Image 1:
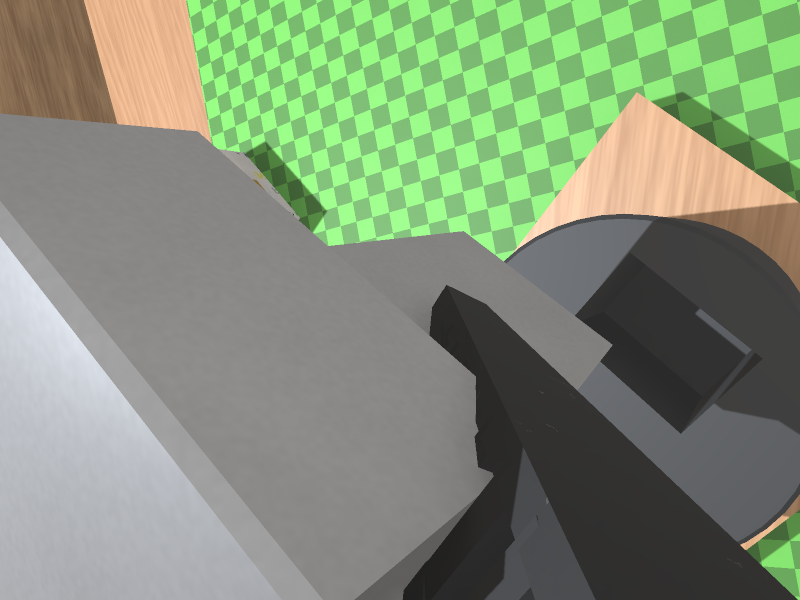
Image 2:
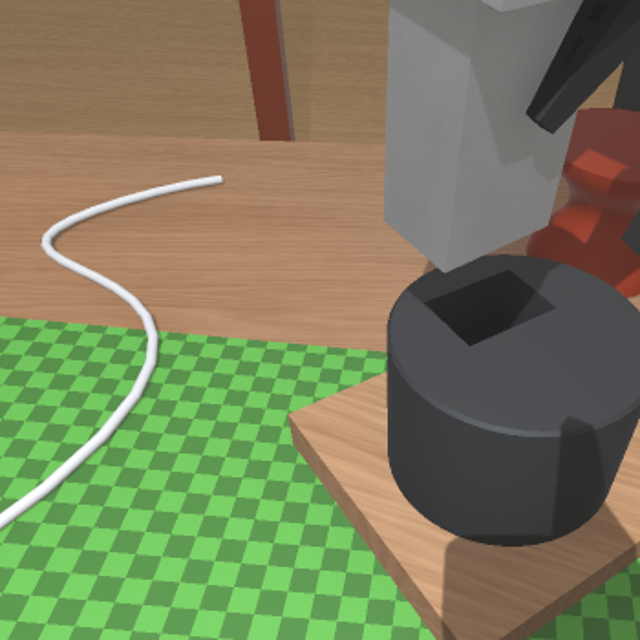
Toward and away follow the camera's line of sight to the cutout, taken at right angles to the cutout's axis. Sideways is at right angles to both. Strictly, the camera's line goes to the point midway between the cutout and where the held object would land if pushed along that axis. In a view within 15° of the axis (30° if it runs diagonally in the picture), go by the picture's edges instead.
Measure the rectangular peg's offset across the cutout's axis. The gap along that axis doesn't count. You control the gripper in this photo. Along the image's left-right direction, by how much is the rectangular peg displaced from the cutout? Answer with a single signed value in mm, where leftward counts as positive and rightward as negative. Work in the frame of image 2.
+9.4 mm

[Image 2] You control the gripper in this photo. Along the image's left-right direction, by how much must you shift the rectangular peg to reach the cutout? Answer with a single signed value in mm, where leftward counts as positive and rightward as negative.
-9.4 mm

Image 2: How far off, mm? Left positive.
9.4 mm

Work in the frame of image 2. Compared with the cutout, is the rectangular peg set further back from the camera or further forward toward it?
Further forward

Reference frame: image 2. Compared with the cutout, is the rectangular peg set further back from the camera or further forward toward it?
Further forward

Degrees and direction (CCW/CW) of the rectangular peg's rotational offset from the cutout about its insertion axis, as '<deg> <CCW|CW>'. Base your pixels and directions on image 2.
4 CCW

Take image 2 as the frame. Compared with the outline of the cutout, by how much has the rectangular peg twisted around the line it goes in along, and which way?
Anticlockwise, 4°.

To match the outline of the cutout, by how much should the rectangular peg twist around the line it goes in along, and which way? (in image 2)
Clockwise, 4°.

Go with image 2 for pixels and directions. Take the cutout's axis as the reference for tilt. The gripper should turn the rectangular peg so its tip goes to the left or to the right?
So the tip goes to the right.

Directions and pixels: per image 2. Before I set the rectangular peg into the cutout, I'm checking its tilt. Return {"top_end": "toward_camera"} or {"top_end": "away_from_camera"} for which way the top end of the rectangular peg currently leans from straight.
{"top_end": "toward_camera"}

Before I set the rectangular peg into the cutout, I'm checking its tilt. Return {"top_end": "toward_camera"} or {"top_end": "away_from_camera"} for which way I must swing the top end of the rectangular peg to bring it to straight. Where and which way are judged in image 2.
{"top_end": "away_from_camera"}
